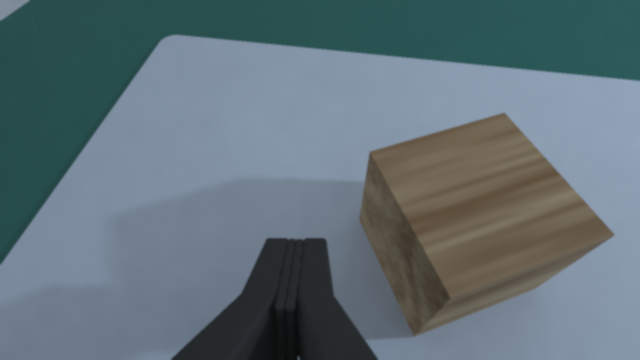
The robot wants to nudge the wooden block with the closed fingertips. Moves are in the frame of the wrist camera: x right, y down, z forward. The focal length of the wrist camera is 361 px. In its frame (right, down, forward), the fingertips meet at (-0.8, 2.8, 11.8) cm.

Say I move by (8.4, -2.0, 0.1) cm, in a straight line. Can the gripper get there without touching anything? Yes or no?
No
